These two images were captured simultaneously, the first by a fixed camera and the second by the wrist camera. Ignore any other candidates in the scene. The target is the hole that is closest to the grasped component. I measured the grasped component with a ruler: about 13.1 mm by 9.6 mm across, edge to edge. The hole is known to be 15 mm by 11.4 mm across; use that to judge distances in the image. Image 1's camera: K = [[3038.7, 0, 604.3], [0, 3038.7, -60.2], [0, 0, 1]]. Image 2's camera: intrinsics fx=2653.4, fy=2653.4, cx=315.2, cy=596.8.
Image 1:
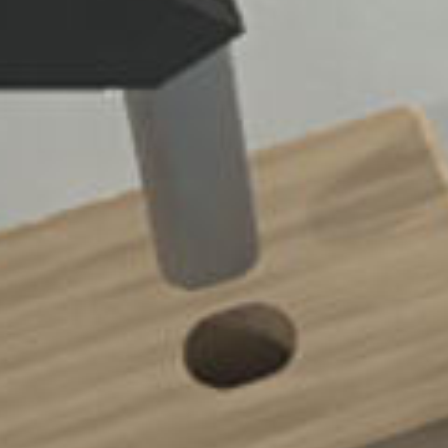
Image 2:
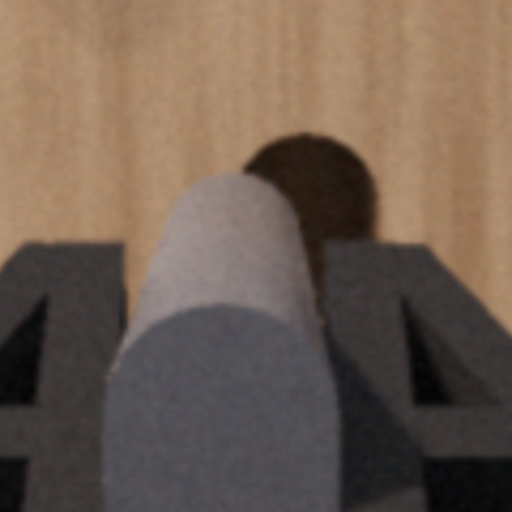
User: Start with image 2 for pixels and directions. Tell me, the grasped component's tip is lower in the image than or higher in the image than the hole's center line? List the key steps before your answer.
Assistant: Tip at (231, 266), hole at (305, 232)
Gap along the axis ≈ 14.8 mm
Pushed straight in, it lands at (231, 247)
Its miss has a component of 14.1 px down in the image
Scale that way ≈ 13.26 px/mm
Offset = 14.1 / 13.26 = 1.1 mm
Answer: lower
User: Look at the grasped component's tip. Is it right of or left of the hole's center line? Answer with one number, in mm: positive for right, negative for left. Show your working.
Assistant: Tip at (231, 266), hole at (305, 232)
Gap along the axis ≈ 14.8 mm
Pushed straight in, it lands at (231, 247)
Its miss has a component of 74.6 px left
Scale that way ≈ 13.19 px/mm
Offset = 74.6 / 13.19 = 5.7 mm
Answer: -5.7
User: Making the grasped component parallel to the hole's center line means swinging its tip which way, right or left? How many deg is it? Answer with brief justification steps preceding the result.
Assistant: Tip at (231, 266)
50 mm back along its center line: (226, 361)
If it were straight, that would be at (234, 361)
The difference has a component of 7.6 px left
At about 19.24 px/mm, that's 7.6 / 19.24 = 0.4 mm
Its tail end leans asin(0.4 / 50) = 0° that way
Answer: 0°
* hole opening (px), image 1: (239, 345)
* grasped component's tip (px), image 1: (209, 253)
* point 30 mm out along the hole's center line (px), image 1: (219, 224)
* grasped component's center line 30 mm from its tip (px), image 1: (185, 121)
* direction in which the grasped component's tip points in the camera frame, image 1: [-0.01, 0.60, 0.80]
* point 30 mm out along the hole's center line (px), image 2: (319, 272)
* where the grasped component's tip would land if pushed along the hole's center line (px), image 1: (219, 312)
